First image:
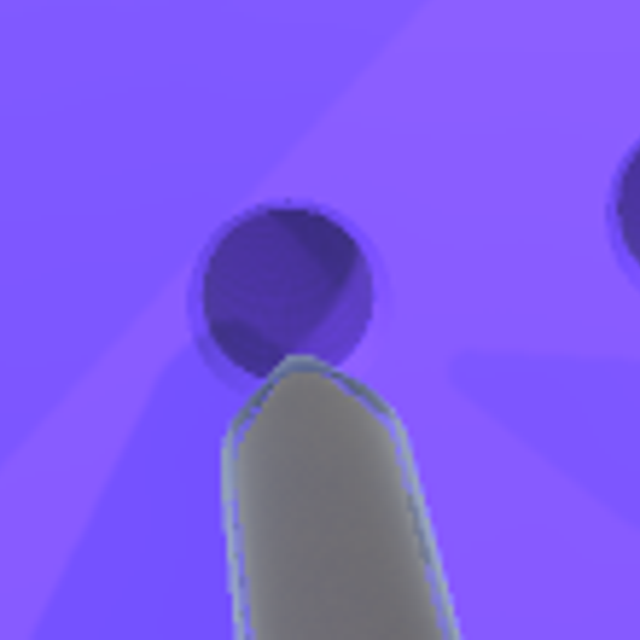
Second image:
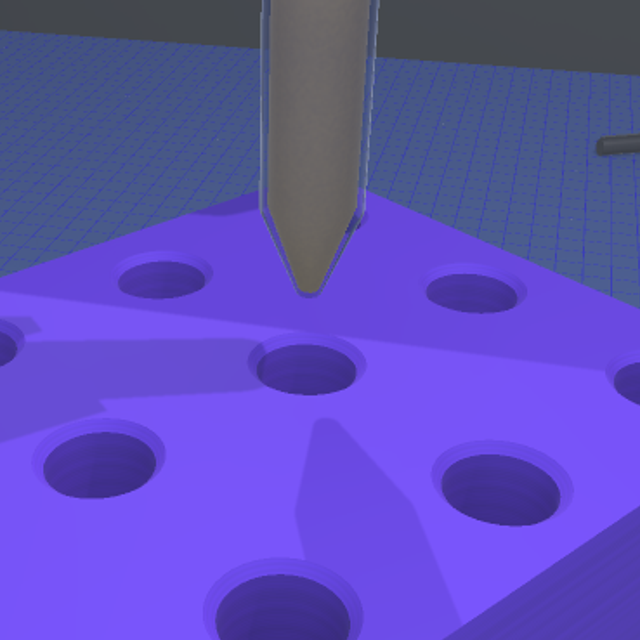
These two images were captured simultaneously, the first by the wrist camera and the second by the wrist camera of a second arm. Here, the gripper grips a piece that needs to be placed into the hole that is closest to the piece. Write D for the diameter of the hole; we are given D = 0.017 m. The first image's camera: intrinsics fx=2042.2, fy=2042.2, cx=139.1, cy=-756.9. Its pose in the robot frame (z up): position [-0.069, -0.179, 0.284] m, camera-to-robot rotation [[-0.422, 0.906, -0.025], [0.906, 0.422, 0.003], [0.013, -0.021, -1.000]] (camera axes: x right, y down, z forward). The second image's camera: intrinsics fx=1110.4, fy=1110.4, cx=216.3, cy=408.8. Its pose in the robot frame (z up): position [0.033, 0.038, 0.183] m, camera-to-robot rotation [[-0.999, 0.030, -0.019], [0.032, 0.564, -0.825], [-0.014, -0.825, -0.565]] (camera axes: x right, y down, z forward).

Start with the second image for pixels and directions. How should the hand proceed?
It's lined up and straight, so slide it straight in.

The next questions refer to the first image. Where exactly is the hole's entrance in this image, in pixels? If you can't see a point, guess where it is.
[289, 303]

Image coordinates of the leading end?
[299, 376]

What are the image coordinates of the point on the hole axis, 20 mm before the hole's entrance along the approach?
[309, 416]

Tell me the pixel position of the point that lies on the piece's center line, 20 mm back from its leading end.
[323, 507]

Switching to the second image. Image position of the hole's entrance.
[306, 362]

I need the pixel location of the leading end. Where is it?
[308, 291]

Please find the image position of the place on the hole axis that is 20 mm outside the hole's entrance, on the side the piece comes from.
[310, 255]

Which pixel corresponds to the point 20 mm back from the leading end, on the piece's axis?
[313, 176]

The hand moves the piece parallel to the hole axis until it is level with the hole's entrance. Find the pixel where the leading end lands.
[306, 361]

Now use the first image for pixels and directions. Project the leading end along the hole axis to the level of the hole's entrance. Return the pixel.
[287, 303]
